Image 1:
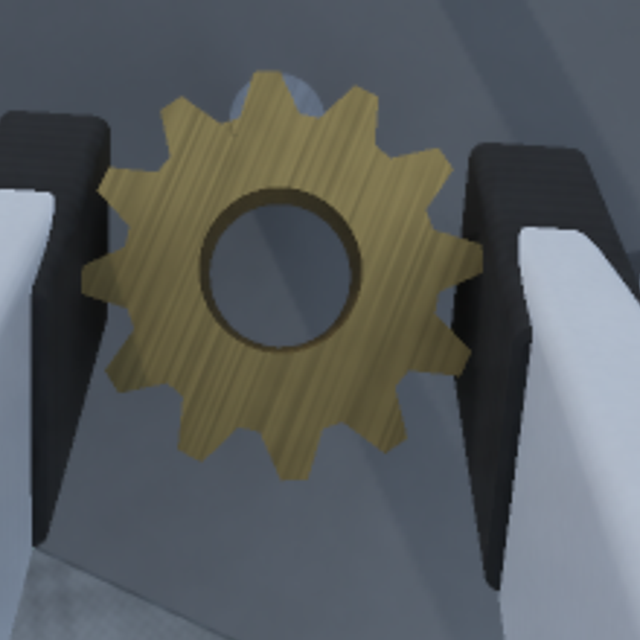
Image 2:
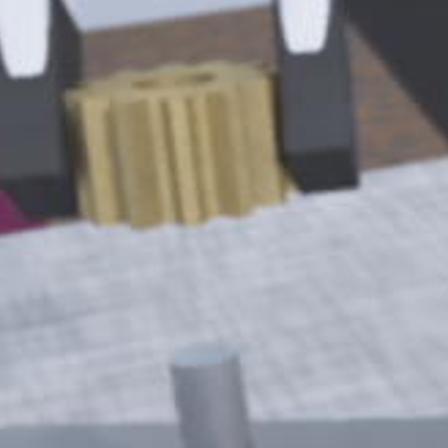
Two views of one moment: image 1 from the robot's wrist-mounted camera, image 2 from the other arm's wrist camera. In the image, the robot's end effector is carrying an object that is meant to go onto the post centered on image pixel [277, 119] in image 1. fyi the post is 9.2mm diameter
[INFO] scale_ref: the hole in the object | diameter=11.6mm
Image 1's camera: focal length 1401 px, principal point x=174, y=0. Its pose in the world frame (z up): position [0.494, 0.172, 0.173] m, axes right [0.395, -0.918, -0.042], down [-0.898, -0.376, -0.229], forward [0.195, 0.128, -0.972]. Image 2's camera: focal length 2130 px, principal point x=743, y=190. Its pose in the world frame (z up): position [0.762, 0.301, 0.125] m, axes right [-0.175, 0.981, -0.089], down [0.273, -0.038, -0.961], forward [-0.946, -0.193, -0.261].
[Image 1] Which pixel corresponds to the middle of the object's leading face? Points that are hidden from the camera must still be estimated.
x=279, y=275
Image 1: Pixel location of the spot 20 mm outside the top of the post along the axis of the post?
x=284, y=84
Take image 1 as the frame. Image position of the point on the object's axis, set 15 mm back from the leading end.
x=280, y=270
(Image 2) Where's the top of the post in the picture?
x=203, y=354
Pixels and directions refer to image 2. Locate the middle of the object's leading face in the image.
x=189, y=203
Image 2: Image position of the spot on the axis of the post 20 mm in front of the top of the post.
x=179, y=210
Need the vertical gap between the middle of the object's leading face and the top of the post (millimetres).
17.0 mm
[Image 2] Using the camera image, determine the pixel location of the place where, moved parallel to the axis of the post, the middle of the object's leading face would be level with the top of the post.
x=208, y=319
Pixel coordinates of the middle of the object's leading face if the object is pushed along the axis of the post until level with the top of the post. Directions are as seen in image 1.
x=274, y=281
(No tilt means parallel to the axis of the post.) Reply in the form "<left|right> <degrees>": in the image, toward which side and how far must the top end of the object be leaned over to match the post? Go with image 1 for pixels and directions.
right 2
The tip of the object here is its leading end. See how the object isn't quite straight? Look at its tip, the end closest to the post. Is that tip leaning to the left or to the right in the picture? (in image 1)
Right
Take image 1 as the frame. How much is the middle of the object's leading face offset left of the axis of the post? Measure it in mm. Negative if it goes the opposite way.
0.5
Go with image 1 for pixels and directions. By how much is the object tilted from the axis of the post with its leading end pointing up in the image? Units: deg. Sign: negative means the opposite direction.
1
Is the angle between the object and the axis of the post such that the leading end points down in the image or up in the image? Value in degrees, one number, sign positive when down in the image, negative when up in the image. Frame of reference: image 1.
-1
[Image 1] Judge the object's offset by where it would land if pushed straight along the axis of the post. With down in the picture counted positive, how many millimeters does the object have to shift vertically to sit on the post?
-15.4 mm
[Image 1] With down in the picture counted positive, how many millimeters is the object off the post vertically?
15.4 mm
